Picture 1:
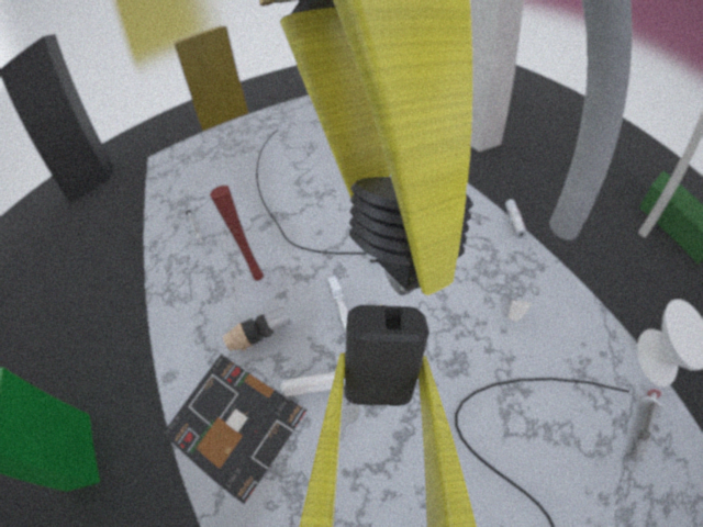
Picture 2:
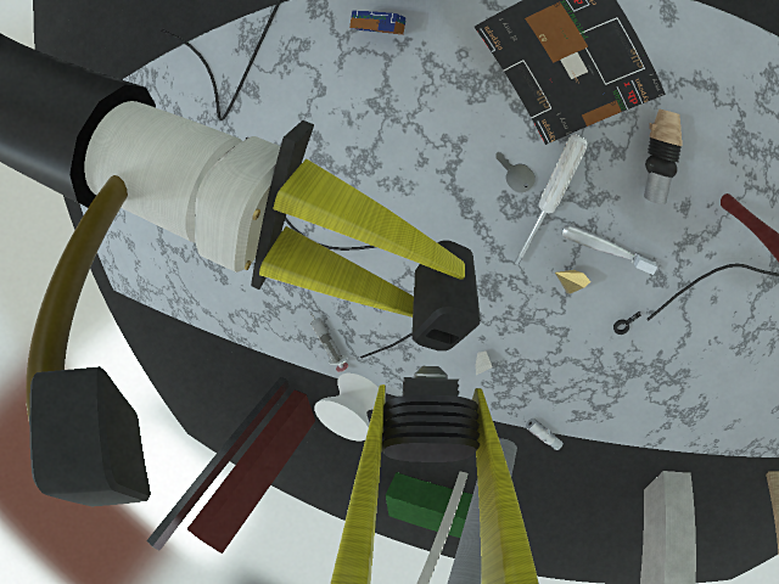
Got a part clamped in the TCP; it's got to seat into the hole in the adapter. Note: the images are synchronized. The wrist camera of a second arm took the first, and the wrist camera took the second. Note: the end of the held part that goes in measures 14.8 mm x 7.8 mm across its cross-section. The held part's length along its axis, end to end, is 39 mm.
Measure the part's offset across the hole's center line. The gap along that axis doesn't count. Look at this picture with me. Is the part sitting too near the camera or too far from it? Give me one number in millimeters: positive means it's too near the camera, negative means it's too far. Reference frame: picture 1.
+7 mm

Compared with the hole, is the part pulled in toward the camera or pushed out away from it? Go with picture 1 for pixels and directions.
Pulled in

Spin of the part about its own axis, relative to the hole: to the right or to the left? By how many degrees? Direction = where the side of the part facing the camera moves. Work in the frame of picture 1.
right, 23.6 deg

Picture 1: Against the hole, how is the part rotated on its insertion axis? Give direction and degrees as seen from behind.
Anticlockwise 23.6°

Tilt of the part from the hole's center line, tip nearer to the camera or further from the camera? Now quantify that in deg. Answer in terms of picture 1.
nearer, 1.2 deg
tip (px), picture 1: (399, 289)
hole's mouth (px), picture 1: (394, 318)
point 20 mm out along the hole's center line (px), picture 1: (400, 278)
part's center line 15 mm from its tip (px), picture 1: (404, 253)
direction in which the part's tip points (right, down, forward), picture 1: [-0.04, 0.89, 0.45]
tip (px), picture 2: (430, 368)
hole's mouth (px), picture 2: (442, 336)
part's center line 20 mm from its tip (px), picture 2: (430, 410)
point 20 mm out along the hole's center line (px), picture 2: (442, 373)
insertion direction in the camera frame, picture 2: [0.08, -0.76, 0.64]
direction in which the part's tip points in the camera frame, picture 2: [0.06, -0.77, 0.63]
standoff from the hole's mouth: 19 mm
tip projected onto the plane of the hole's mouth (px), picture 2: (430, 332)
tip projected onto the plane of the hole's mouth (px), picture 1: (394, 329)

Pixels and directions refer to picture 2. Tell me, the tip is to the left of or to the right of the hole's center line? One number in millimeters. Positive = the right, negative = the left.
-6

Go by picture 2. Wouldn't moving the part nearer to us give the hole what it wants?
No

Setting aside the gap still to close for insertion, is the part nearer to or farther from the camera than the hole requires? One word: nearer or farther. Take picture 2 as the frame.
nearer
